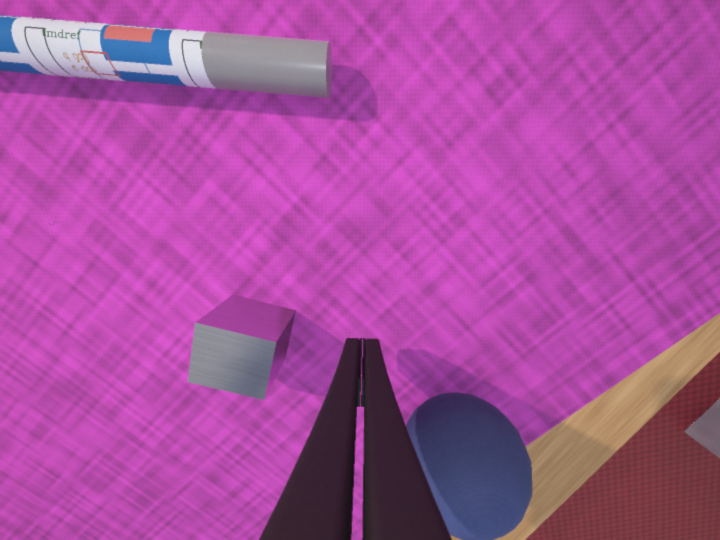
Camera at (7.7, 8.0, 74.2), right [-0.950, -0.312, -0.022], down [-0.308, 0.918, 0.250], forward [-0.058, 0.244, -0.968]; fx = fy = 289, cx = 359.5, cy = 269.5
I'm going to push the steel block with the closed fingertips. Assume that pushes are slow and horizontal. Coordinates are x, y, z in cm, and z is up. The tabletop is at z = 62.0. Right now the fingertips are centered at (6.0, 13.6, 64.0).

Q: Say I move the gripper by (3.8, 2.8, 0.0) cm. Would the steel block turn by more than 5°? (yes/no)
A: yes

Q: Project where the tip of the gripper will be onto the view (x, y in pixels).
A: (251, 380)

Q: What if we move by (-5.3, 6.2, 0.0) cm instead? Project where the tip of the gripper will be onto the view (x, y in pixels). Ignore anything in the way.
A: (429, 499)

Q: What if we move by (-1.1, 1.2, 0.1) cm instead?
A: (379, 383)

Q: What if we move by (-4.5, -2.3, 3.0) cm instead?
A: (536, 380)

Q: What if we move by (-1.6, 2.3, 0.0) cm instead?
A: (380, 407)

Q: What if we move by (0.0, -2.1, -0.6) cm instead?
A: (379, 296)

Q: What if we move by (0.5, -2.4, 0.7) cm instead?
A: (370, 296)
